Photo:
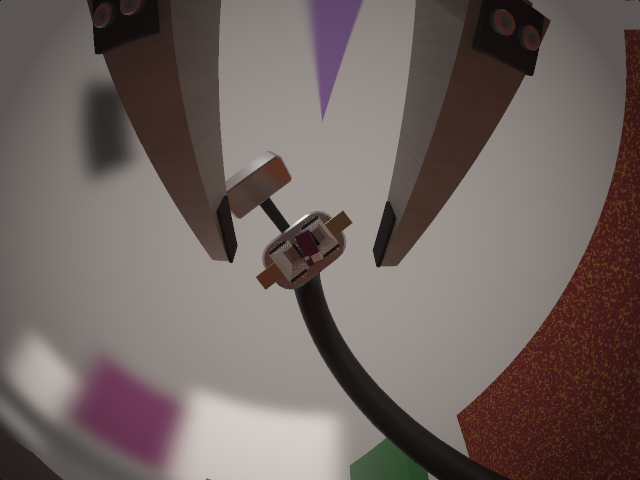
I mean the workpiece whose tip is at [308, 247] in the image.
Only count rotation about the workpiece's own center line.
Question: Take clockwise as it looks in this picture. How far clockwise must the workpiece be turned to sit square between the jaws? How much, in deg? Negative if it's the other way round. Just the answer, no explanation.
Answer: -12
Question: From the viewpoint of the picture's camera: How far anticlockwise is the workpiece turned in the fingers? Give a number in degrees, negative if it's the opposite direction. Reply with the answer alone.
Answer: -12
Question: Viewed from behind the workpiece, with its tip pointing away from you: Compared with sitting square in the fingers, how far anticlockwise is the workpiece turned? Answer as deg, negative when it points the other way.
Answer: 12
